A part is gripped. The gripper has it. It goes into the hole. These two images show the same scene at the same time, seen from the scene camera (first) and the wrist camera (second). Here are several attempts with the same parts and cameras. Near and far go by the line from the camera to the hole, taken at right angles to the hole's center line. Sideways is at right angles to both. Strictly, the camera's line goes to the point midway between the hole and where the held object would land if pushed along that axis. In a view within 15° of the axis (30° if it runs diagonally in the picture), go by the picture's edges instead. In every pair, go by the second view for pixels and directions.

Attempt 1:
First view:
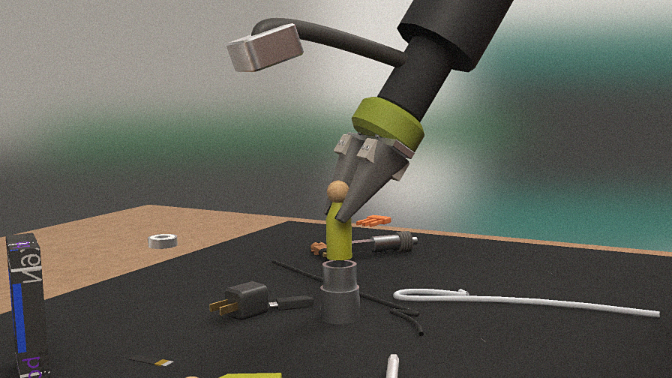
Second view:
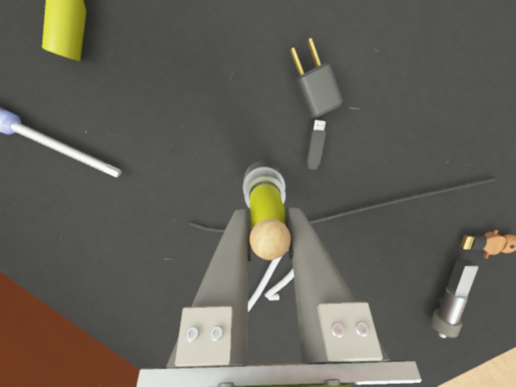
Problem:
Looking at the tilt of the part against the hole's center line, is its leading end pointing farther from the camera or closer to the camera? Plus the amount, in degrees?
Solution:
0°

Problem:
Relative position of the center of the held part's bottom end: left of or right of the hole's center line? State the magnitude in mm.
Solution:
0.0 mm
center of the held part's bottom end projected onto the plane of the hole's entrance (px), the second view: [265, 196]
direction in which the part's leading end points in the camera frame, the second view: [-0.01, -0.32, 0.95]
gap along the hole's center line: 5.1 mm

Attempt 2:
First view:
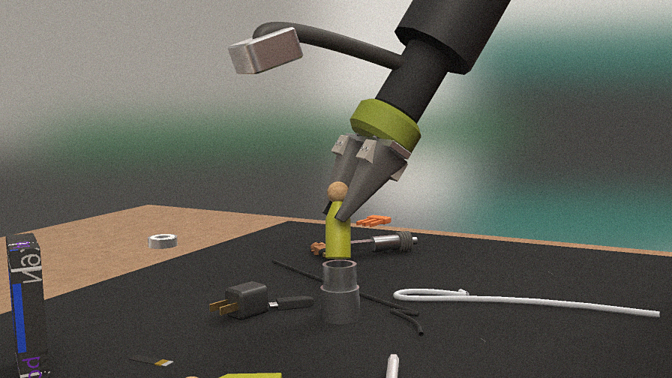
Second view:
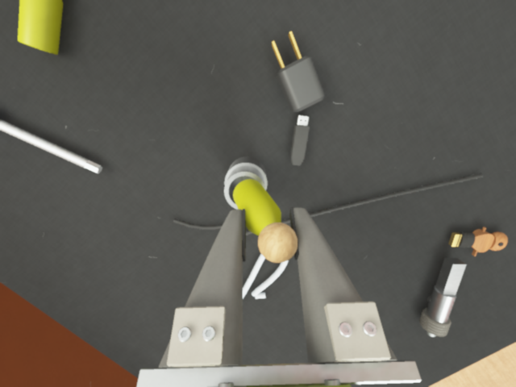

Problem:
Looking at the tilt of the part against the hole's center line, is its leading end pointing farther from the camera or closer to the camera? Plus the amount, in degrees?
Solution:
closer, 6°

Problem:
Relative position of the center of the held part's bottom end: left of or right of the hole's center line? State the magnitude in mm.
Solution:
right, 2.4 mm
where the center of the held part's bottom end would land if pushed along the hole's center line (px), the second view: [248, 191]
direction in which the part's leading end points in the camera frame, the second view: [-0.29, -0.42, 0.86]
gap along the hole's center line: 4.3 mm

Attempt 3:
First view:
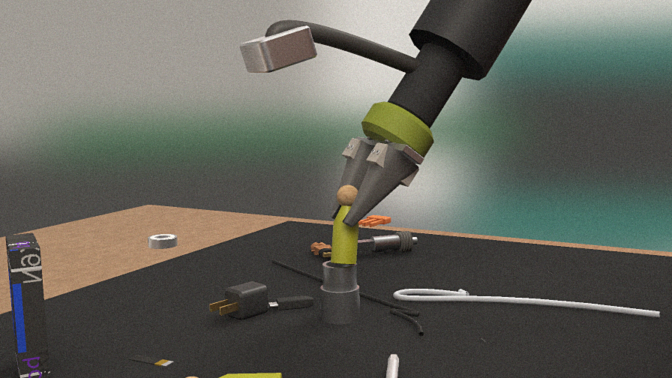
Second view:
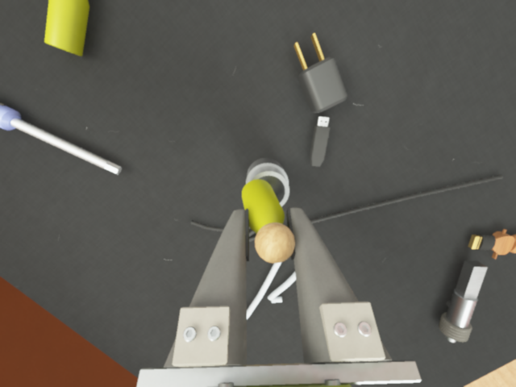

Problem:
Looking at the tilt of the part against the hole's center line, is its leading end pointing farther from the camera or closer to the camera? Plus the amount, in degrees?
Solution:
closer, 9°

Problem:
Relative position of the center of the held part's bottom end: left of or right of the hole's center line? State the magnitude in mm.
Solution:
left, 7.7 mm
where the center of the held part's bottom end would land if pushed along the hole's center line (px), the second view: [257, 192]
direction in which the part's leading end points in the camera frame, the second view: [-0.15, -0.42, 0.89]
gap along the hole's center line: 2.1 mm

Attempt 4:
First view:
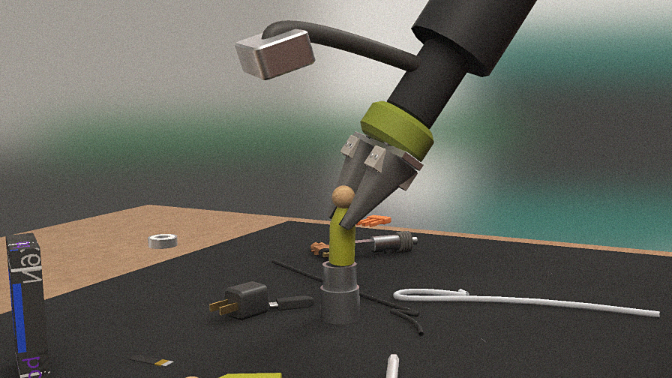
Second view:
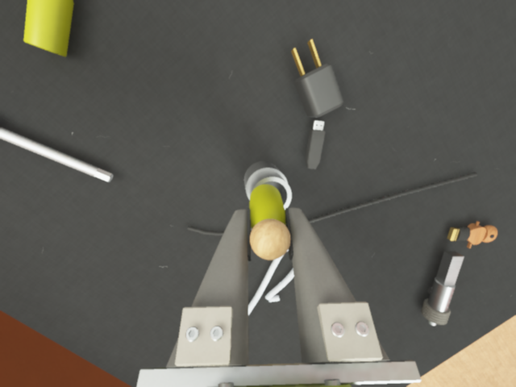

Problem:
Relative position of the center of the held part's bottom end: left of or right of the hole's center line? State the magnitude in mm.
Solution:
left, 4.2 mm
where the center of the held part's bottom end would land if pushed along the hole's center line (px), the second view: [264, 197]
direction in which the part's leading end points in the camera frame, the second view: [-0.01, -0.32, 0.95]
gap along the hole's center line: 2.6 mm

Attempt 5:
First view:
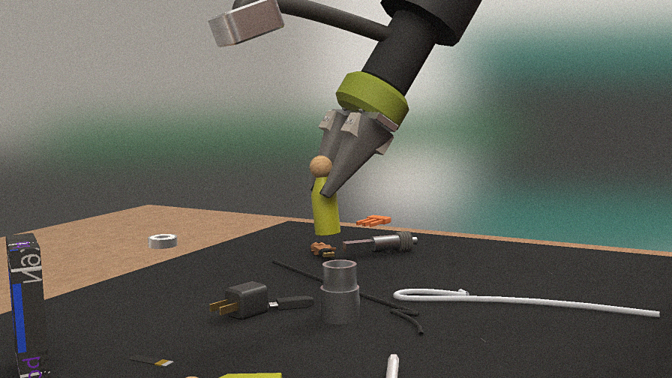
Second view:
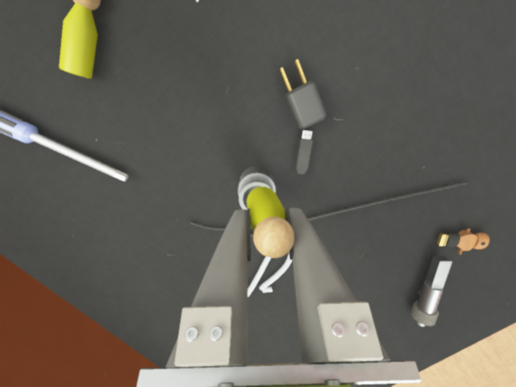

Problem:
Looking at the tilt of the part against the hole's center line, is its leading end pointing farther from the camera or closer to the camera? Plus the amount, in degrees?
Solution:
farther, 4°

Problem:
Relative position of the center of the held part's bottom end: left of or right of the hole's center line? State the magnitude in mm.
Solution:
right, 3.7 mm
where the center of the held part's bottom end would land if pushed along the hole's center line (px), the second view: [261, 189]
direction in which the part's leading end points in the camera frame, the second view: [-0.08, -0.27, 0.96]
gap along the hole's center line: 25.5 mm
